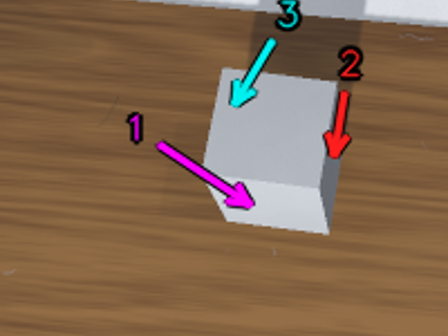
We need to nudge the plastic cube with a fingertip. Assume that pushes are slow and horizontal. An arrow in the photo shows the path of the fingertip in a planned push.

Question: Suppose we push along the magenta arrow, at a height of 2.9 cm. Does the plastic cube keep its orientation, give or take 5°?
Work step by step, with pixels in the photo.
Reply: The push goes from [160, 145] to [248, 203].
In the photo, it goes mostly right.
The center of mass is at [278, 155]. Projected to the push's height, it's at [274, 142].
The push's line passes below the center of mass.
Pushing right, below the center of mass, turns it counterclockwise.
Answer: No
